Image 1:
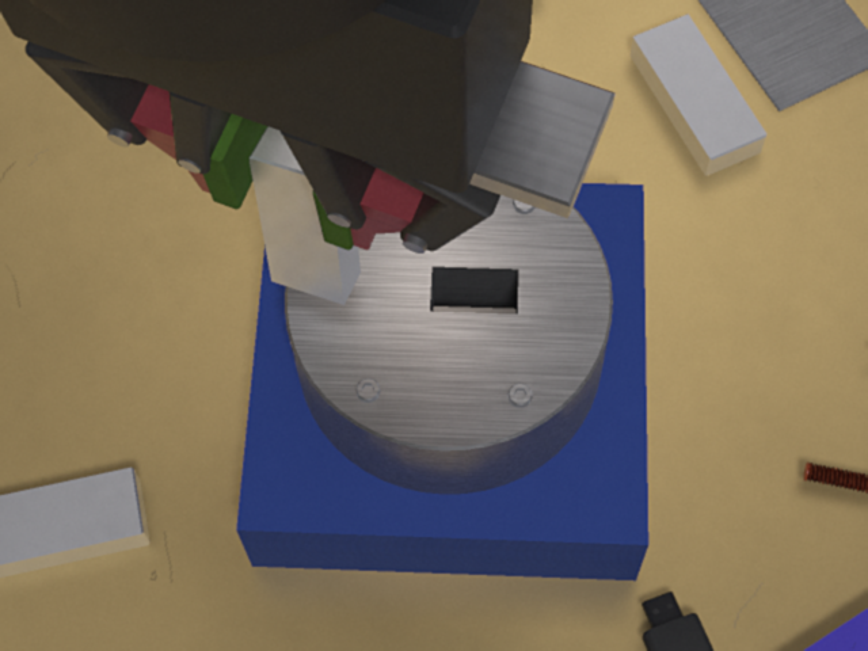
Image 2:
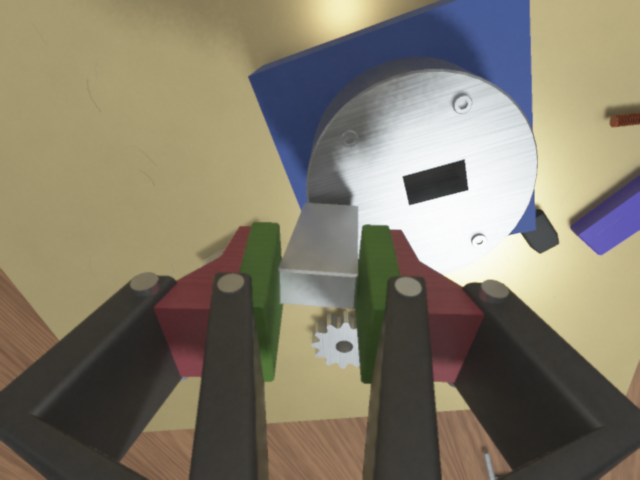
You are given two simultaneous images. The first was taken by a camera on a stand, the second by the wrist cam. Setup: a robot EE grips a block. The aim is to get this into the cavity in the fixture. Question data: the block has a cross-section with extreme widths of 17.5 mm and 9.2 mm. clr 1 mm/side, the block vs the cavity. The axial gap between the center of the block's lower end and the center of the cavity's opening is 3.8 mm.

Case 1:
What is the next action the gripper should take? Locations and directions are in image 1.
Tilt the block's tail end 8° to the near side, pivoting on its leading end. Turn it 19° counterclockwise, as seen from its tail end. Move the block 34.7 mm right and 4.6 mm to the near side. Then guide it straight in.
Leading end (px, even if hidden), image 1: (316, 278)
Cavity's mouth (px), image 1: (474, 290)
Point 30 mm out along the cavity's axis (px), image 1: (475, 225)
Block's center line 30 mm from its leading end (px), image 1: (304, 196)
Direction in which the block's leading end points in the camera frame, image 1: [0.02, 0.54, 0.84]
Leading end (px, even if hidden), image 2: (330, 217)
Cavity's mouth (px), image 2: (435, 183)
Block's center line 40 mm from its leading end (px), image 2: (319, 280)
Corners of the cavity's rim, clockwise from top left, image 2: (401, 176), (465, 158), (469, 190), (408, 206)
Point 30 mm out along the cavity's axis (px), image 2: (461, 231)
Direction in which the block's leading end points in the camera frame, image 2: [0.09, -0.42, 0.90]
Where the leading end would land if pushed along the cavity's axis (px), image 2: (331, 211)
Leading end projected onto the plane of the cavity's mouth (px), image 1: (317, 285)
